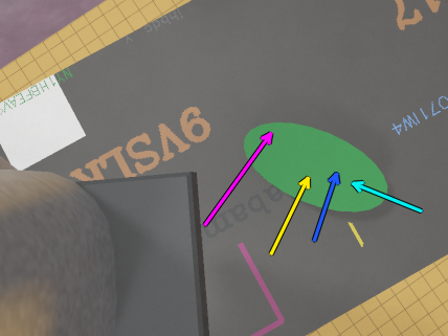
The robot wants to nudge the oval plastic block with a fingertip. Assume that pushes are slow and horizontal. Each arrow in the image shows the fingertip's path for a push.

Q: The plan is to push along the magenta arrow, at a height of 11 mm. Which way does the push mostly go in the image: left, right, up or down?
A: up

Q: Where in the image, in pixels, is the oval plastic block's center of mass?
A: [313, 167]

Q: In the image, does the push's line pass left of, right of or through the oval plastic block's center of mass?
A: Left of it

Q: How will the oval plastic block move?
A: It slides, and turns clockwise by about 30° (seen from above).
